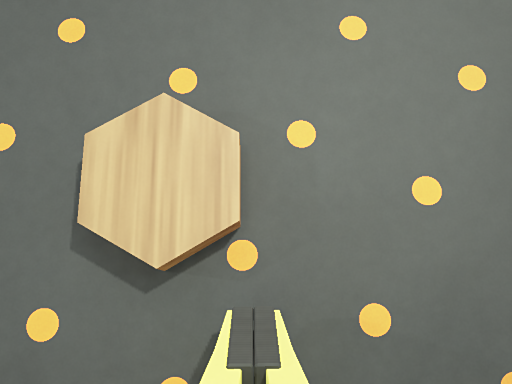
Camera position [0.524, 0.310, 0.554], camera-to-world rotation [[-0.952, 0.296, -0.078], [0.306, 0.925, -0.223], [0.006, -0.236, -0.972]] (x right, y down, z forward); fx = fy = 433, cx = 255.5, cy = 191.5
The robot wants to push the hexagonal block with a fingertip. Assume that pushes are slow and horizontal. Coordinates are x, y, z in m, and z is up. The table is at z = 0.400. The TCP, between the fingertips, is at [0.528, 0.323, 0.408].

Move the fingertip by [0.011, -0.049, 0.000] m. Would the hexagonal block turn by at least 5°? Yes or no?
No

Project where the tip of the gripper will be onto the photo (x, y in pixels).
[179, 208]

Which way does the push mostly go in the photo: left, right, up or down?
up
